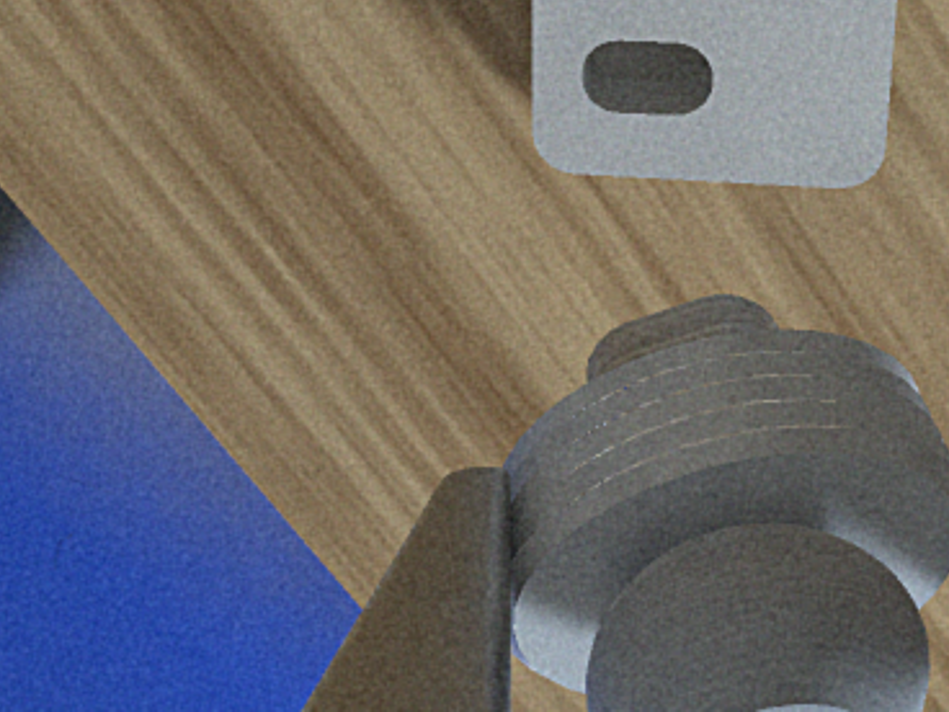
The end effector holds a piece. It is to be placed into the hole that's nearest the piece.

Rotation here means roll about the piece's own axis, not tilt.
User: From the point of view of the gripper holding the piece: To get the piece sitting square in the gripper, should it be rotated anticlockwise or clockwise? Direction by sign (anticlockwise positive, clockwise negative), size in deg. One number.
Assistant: -20
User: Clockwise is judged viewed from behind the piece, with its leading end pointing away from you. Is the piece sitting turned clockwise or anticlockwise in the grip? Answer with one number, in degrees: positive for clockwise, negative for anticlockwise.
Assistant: -20
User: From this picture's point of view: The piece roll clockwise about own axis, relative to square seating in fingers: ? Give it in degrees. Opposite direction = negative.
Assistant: -20
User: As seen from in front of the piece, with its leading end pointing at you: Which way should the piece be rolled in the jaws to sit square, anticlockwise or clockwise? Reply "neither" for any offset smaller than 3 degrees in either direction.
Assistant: anticlockwise
